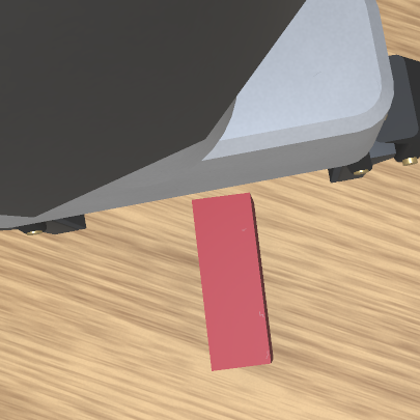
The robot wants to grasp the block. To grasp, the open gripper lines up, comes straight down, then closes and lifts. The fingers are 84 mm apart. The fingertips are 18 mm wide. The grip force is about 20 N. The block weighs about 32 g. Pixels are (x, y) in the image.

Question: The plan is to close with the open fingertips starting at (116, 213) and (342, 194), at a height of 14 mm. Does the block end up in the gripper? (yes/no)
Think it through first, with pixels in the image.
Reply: Way in: clear.
The fingers overlap it by 14 mm from their tips.
Width at the pads: 20 mm
Once gripped, the pads press on it head-on.
Weight: about 32 g
Center of mass: (234, 282), 27 mm horizontally from the middle of where it's gripped
The pads can hold that.
Answer: yes
